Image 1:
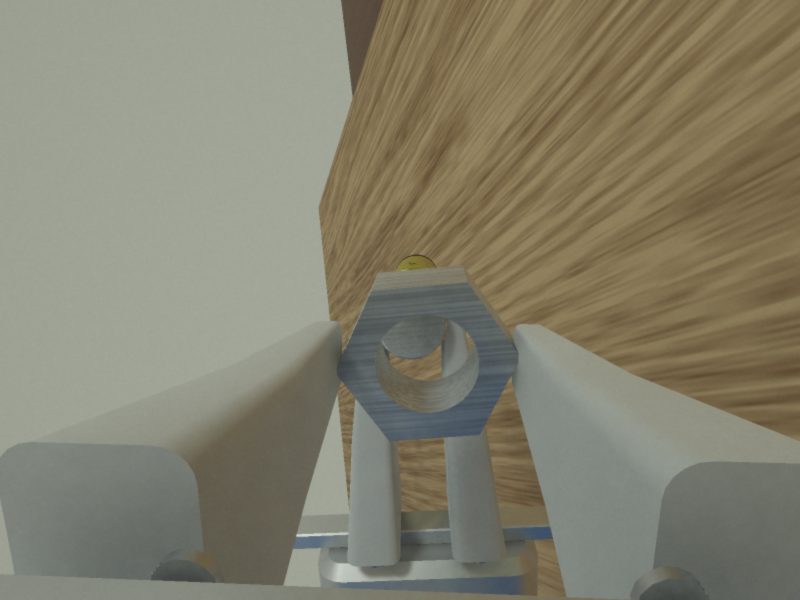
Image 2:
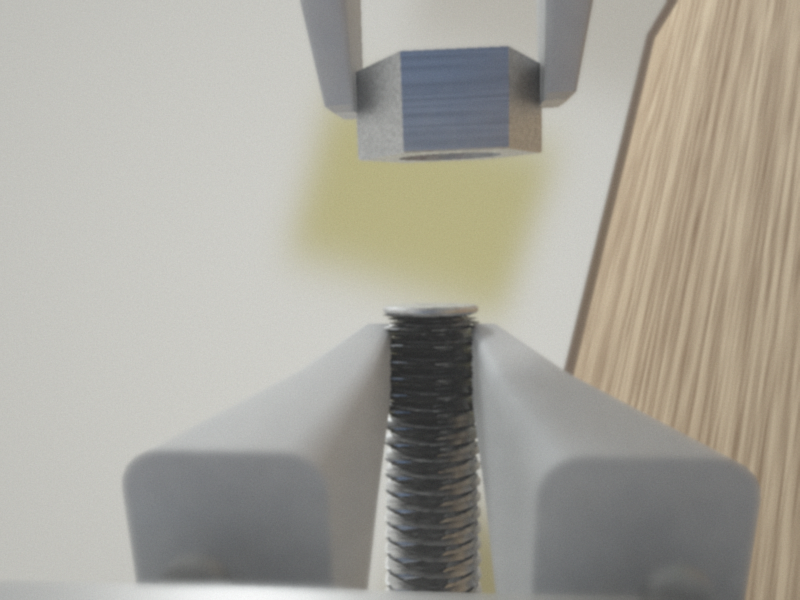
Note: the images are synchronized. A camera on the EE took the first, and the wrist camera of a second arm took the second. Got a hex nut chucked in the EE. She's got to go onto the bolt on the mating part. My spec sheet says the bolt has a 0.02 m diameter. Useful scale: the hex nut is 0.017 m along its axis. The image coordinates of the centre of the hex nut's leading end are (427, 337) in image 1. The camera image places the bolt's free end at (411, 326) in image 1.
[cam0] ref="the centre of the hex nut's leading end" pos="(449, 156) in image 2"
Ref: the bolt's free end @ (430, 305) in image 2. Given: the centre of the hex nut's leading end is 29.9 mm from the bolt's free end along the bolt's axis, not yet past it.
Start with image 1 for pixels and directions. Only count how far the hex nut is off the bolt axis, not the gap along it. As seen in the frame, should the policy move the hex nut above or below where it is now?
Below
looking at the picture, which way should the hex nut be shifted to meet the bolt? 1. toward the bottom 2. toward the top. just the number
1
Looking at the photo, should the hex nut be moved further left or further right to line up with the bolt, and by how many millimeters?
Further left, 4.0 mm
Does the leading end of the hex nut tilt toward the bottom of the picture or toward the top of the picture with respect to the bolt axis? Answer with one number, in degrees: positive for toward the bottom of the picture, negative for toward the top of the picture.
-7.3
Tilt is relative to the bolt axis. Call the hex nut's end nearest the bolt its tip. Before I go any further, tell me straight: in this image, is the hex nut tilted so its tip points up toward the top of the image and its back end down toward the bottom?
Yes
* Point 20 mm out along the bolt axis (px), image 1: (410, 340)
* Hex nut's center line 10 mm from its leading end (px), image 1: (427, 352)
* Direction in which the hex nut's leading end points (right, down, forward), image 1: [0.06, -0.25, 0.97]
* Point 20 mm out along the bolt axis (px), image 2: (429, 205)
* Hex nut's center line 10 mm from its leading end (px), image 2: (448, 105)
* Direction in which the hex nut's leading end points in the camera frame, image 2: [0.04, 0.98, 0.17]
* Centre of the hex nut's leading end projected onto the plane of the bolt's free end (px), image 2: (450, 304)
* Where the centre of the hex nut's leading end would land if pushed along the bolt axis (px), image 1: (426, 317)
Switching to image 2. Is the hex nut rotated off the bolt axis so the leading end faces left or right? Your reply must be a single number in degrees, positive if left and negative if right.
-1.0
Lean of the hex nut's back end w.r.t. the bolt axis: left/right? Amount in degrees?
1.0° left
